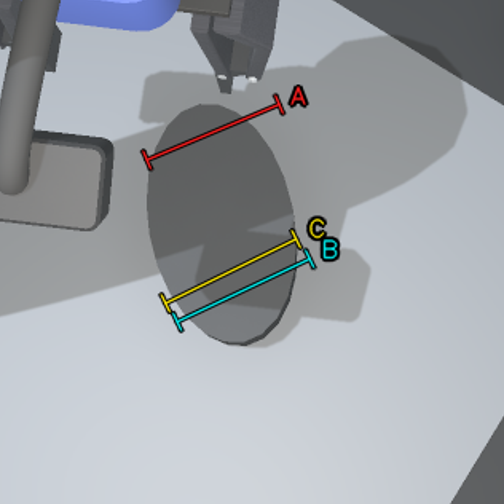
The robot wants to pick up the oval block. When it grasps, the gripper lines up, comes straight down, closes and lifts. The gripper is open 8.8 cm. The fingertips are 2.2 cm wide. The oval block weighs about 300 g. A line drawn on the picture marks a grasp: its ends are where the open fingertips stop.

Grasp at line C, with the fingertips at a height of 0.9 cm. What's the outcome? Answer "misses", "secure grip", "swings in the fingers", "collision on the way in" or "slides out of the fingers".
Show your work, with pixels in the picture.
Open fingertips: (165, 303) and (296, 239)
Way in: a finger hits the oval block at (287, 217).
Answer: collision on the way in
